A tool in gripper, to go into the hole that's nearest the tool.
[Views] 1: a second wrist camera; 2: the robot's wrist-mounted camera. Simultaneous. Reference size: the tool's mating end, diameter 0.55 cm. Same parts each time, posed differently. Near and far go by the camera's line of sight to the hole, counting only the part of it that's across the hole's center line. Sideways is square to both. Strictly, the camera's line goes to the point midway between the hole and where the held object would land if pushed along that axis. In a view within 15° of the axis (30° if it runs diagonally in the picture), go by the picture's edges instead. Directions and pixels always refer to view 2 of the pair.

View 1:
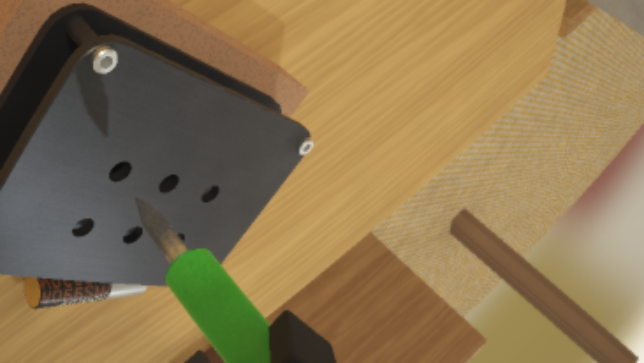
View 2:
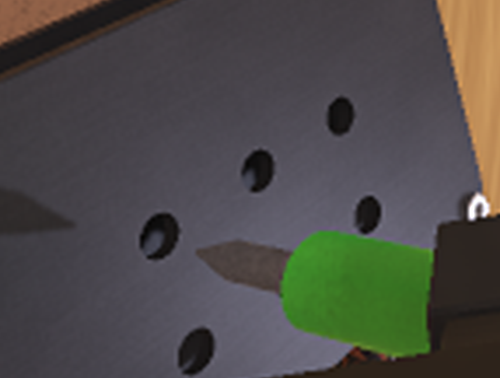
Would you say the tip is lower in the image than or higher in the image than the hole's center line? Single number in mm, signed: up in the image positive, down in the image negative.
-1.2
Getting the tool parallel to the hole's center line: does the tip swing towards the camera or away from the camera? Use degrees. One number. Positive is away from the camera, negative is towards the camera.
-2
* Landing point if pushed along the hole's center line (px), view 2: [148, 242]

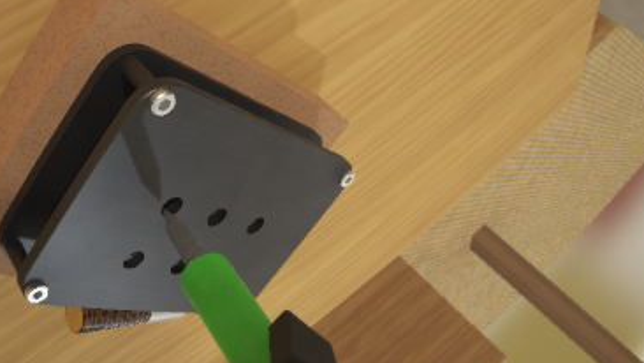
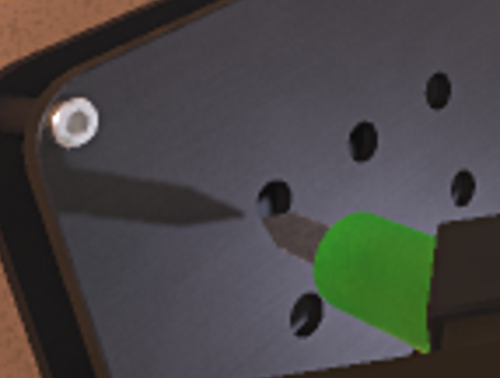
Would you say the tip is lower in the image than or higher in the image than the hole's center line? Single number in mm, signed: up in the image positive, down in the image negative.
-2.7
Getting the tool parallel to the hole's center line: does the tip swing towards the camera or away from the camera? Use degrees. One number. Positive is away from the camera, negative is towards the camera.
-10
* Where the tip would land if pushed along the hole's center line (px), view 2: [254, 218]

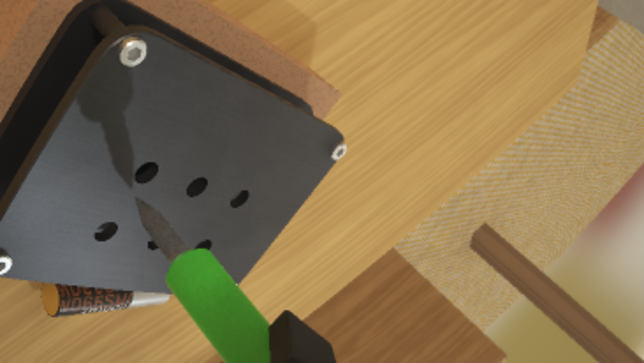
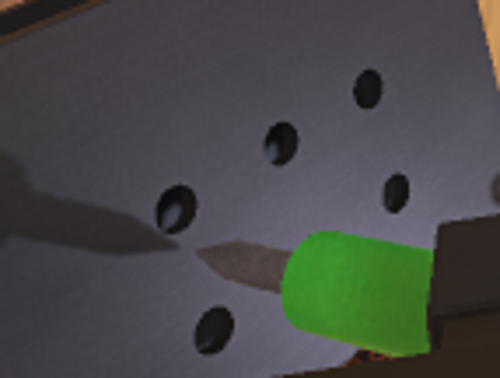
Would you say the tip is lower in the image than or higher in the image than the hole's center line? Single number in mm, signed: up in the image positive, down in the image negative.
-4.9
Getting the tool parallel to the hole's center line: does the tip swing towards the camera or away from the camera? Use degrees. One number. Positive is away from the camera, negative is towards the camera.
0
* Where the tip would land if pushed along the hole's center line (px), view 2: [189, 250]

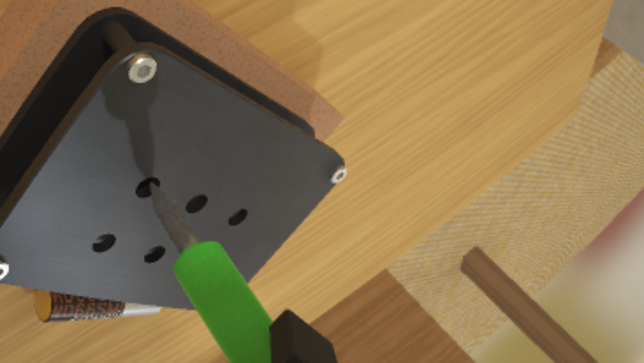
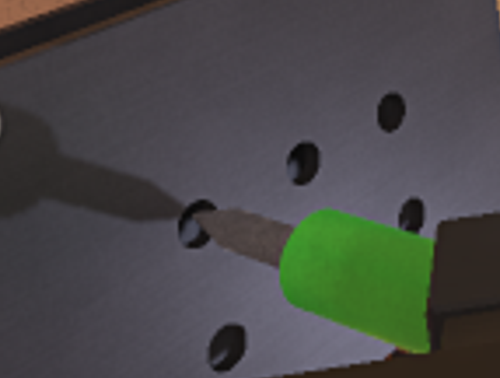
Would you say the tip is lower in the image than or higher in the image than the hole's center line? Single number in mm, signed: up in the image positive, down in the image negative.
0.9
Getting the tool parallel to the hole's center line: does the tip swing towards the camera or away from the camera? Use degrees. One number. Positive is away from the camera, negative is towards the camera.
2
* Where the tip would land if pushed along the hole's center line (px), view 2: [194, 215]
